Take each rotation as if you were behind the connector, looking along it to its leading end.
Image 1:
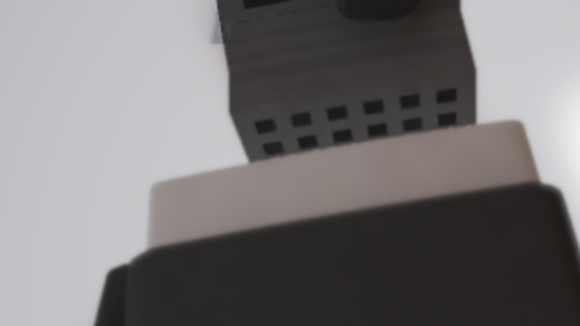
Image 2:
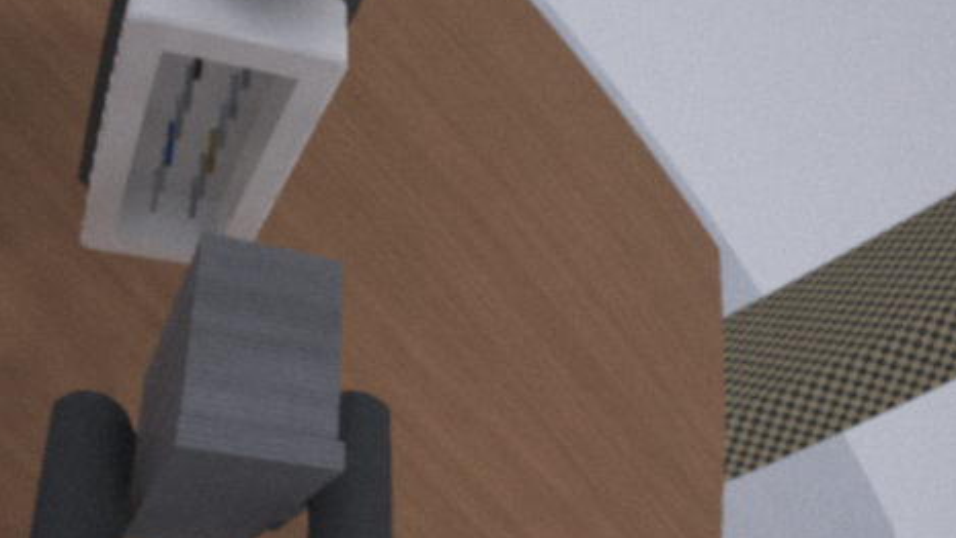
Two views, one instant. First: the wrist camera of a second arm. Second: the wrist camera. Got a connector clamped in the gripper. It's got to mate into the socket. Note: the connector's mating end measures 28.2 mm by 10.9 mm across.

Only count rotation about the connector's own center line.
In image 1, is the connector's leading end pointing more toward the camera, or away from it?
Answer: Toward

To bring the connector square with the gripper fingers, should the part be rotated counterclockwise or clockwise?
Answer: Counterclockwise

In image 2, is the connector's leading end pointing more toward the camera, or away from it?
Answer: Away
